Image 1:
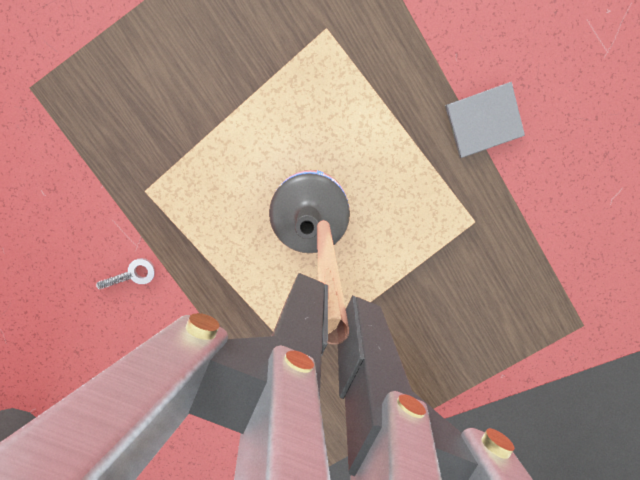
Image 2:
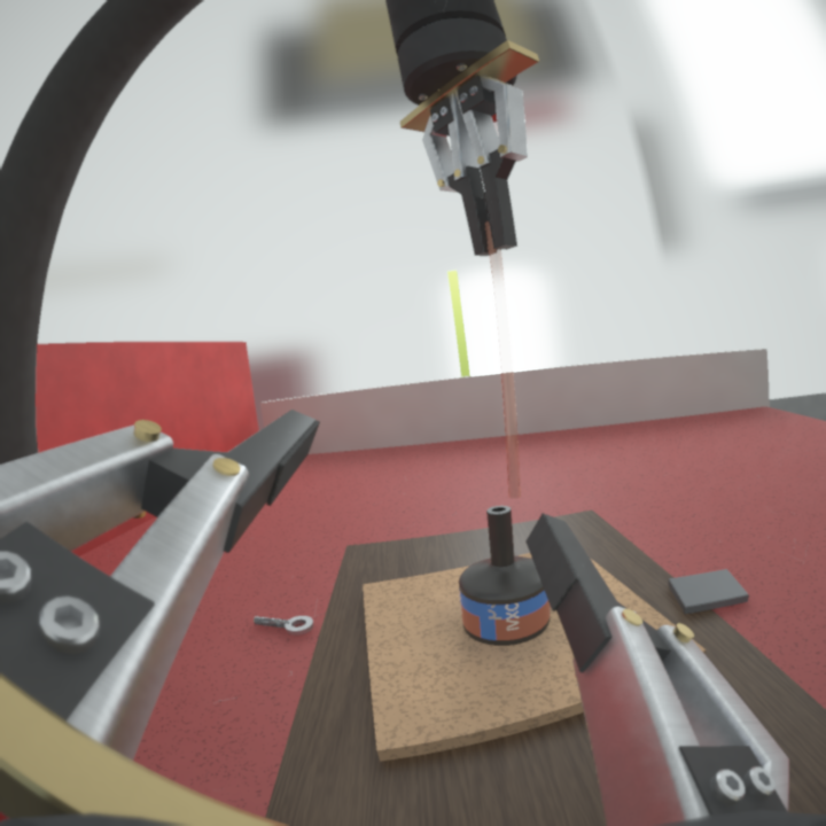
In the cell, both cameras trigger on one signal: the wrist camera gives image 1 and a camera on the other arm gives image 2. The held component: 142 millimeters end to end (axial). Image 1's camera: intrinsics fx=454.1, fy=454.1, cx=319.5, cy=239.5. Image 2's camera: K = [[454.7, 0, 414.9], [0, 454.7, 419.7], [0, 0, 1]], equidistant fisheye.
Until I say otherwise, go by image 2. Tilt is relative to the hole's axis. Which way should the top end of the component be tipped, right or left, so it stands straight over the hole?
It should be tipped left.
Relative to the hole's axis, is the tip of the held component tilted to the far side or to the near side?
near side
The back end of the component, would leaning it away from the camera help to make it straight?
No
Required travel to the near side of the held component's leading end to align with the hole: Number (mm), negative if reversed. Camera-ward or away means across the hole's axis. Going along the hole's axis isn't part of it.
-1.7
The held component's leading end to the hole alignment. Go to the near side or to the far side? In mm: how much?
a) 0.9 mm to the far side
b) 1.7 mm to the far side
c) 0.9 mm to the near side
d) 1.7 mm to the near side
b
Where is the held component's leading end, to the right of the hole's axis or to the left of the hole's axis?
right
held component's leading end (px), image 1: (323, 226)
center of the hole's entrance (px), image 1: (307, 227)
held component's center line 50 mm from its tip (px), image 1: (325, 245)
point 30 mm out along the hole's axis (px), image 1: (304, 240)
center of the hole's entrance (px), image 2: (498, 509)
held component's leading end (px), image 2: (514, 496)
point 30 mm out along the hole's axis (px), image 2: (493, 454)
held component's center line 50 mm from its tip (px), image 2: (509, 401)
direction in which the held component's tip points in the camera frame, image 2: [0.09, 0.99, 0.10]
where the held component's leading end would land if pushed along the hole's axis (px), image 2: (515, 509)
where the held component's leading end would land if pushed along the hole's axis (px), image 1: (323, 224)
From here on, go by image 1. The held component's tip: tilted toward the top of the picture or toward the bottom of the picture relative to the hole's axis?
down
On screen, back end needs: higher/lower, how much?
Lower, 2°
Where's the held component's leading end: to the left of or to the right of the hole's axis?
right
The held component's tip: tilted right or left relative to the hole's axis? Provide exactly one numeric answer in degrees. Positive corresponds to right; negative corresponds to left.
-1
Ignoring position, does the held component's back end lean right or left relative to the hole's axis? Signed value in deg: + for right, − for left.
1
